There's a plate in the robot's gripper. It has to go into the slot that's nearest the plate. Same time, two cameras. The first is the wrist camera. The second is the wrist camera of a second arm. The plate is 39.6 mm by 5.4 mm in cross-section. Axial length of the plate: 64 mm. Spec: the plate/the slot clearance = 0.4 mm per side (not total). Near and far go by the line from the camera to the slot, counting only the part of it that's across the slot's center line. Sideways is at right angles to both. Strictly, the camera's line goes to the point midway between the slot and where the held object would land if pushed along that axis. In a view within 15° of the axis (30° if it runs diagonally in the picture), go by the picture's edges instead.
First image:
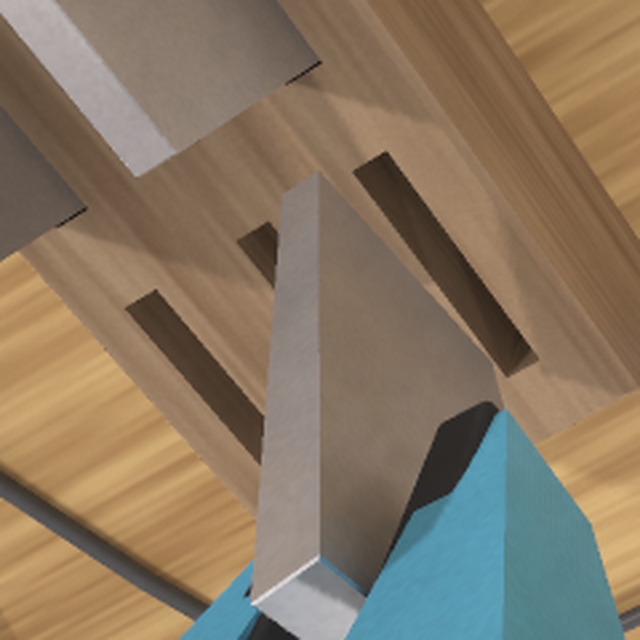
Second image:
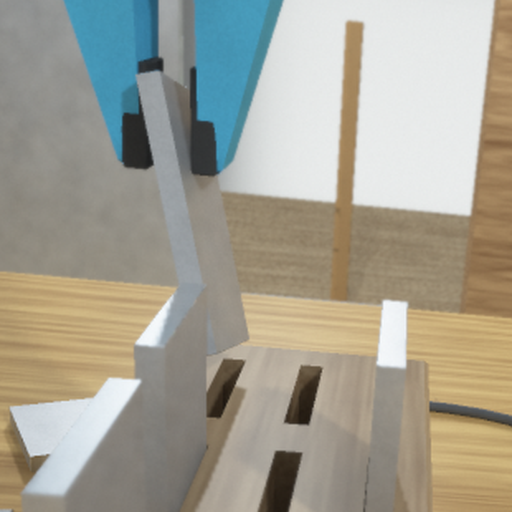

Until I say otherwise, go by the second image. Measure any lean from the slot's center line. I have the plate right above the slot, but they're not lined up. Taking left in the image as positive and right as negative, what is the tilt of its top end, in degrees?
12°
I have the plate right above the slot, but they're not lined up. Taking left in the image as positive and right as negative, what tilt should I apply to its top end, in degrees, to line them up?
-12°
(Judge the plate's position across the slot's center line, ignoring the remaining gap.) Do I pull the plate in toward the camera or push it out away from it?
Push it out away from the camera, 5.7 mm.
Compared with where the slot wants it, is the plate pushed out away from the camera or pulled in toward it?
Pulled in
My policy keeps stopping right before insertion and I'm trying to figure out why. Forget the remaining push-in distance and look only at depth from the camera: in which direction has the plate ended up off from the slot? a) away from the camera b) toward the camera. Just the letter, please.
b
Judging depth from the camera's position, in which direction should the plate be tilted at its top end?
Toward the camera's position
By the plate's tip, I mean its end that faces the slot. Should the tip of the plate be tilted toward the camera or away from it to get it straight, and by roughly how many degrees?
Away from the camera, 17°
